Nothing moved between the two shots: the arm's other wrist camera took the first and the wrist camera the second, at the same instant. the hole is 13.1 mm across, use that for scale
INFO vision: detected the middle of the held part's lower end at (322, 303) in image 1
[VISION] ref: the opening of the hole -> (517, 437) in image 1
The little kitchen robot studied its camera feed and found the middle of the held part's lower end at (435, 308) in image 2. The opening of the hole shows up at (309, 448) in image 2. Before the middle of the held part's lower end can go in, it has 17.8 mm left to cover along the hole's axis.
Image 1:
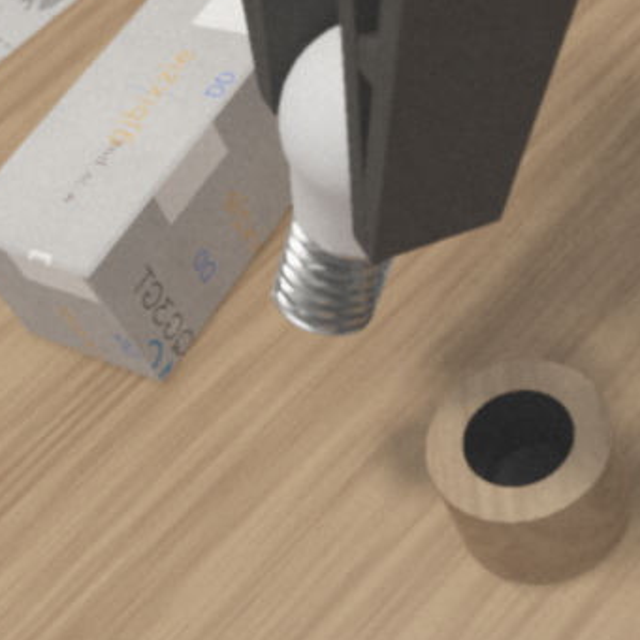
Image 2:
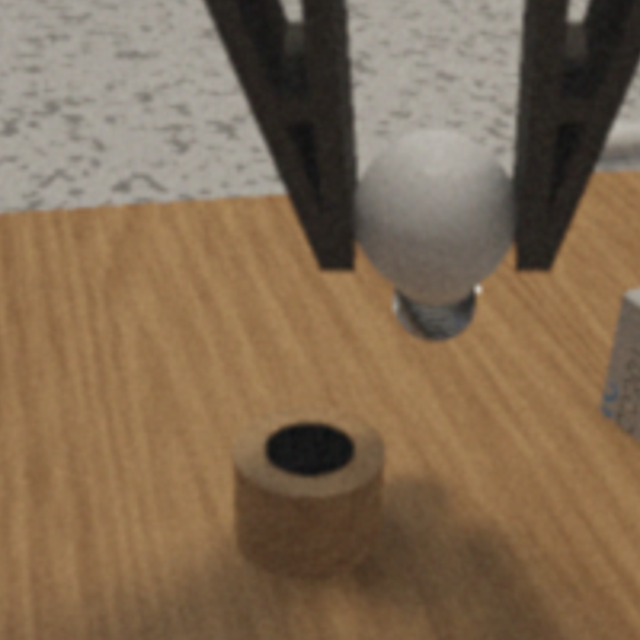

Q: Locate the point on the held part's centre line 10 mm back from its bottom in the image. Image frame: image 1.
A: (344, 234)
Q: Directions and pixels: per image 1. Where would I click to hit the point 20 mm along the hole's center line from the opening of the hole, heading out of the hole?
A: (478, 333)
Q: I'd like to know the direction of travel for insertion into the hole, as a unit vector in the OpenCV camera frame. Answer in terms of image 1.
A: [0.28, 0.61, 0.74]
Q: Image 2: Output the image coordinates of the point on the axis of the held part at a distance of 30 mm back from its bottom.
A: (435, 191)
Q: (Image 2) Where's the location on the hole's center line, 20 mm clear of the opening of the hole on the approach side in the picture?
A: (312, 329)
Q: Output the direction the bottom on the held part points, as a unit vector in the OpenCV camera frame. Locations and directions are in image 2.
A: [-0.01, 0.43, 0.90]
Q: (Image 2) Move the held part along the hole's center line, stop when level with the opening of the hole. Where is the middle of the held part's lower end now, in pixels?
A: (426, 408)
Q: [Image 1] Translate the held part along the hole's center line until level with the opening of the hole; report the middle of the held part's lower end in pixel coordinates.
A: (368, 392)
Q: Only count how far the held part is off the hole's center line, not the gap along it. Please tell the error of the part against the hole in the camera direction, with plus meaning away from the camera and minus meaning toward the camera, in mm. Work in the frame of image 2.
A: +11.7 mm
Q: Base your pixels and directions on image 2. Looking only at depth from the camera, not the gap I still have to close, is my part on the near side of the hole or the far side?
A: It's on the far side.
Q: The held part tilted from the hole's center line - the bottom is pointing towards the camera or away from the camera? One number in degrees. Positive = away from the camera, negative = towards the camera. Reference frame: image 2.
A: 33
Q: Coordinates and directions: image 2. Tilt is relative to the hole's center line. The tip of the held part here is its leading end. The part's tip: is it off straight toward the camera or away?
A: Away, by 33°.
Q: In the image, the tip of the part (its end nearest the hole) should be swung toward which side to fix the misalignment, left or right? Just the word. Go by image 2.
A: left
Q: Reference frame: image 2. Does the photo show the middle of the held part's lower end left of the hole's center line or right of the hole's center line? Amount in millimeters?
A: Right, 16.8 mm
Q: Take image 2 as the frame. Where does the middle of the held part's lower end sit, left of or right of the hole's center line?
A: Right
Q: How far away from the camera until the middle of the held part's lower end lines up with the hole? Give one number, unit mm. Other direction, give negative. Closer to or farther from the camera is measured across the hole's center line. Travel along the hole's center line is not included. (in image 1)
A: -15.0
